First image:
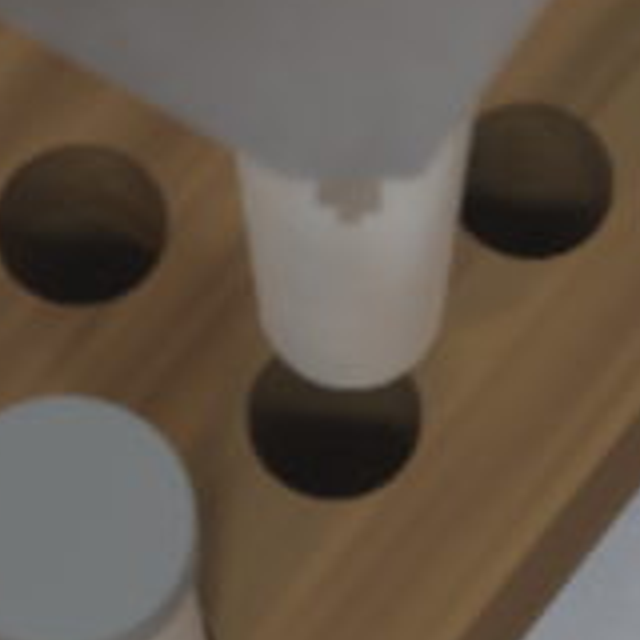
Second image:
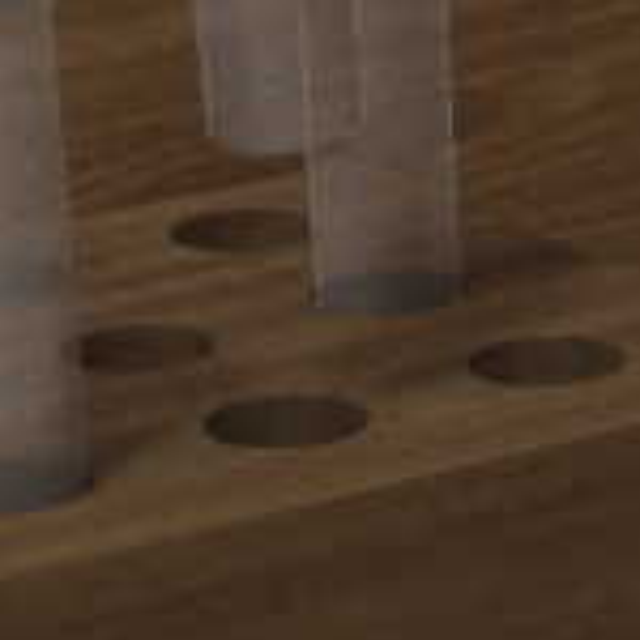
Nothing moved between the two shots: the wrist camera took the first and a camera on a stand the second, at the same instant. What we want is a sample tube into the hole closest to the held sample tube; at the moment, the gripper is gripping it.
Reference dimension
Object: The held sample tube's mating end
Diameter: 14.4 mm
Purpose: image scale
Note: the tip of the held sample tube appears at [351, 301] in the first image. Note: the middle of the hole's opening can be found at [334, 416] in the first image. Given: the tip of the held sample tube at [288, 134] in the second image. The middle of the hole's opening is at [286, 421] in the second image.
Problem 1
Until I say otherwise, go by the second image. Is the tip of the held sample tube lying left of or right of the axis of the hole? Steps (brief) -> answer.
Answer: Tip at [288, 134], hole at [286, 421]
Gap along the axis ≈ 26.7 mm
Pushed straight in, it lands at [306, 417]
Its miss has a component of 20.0 px right
Scale that way ≈ 10.79 px/mm
Offset = 20.0 / 10.79 = 1.9 mm
Answer: Right
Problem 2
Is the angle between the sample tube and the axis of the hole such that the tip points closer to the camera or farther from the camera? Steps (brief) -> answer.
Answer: If it were straight, the sample tube would be seen about 75° from end-on
It's seen about 70° from end-on
Its top leans 75 - 70 = 5° closer to the camera, so its tip points farther from the camera
Answer: Farther
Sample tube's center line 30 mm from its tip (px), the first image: [351, 203]
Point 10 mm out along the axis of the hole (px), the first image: [334, 382]
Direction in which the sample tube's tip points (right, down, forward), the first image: [-0.11, 0.15, 0.98]
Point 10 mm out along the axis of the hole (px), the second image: [279, 317]
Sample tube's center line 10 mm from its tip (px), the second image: [277, 27]
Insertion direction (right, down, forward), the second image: [0.03, 0.89, 0.45]
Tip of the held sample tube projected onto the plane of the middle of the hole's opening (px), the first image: [350, 398]
